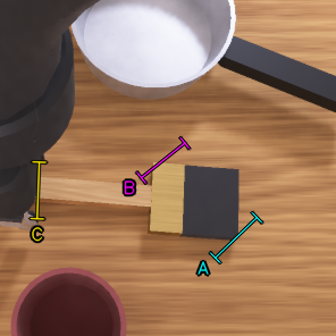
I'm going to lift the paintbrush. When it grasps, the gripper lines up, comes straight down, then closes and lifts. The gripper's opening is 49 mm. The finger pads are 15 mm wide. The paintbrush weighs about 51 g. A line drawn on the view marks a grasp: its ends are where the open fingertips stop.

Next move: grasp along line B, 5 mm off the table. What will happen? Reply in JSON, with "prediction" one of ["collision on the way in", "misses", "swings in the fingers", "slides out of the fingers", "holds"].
{"prediction": "collision on the way in"}
